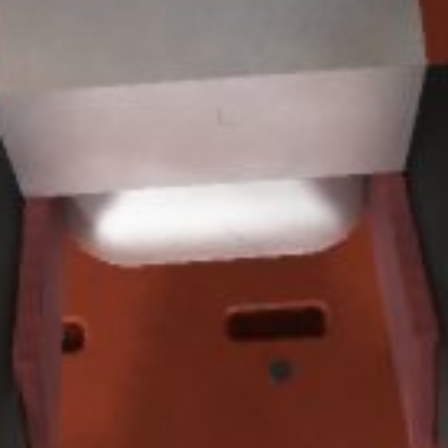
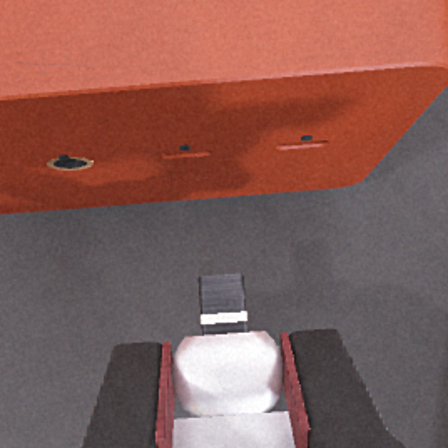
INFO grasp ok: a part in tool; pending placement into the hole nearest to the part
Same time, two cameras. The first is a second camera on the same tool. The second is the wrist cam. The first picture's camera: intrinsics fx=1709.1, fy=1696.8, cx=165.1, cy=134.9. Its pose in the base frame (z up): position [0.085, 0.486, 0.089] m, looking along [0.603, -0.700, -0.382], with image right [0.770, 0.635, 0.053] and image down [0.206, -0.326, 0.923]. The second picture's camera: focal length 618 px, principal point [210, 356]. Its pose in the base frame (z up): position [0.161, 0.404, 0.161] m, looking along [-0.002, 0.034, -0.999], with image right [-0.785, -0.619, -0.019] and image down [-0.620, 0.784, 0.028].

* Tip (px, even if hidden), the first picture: [217, 239]
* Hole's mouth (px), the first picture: [276, 321]
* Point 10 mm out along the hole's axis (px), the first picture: [277, 288]
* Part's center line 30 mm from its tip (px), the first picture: [205, 78]
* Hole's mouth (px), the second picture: [186, 154]
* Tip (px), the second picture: [220, 275]
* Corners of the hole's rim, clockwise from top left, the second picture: [161, 154], [209, 150], [210, 154], [163, 158]
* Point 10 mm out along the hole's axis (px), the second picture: [190, 209]
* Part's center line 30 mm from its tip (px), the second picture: [232, 436]
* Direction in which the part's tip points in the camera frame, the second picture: [-0.07, -1.00, -0.03]
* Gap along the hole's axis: 22.5 mm
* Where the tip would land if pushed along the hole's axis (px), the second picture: [211, 153]
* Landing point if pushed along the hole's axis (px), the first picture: [223, 321]
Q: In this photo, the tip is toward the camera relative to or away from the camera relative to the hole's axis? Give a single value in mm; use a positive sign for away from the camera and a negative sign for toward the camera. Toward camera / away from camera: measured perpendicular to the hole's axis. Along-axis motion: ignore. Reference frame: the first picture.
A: 0.1
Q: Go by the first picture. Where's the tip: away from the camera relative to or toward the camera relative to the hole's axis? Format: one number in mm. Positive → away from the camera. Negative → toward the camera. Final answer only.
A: 0.1
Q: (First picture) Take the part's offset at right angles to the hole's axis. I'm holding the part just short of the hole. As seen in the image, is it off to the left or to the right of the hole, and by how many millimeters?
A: To the left, 4.7 mm
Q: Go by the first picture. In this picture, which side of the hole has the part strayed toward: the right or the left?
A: It has strayed toward the left.
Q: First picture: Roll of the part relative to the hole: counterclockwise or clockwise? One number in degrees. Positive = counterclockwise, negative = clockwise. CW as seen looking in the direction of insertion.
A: 0
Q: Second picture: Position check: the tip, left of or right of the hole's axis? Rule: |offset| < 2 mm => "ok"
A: Right
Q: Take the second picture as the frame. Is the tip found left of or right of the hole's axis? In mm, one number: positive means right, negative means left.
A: 4.7
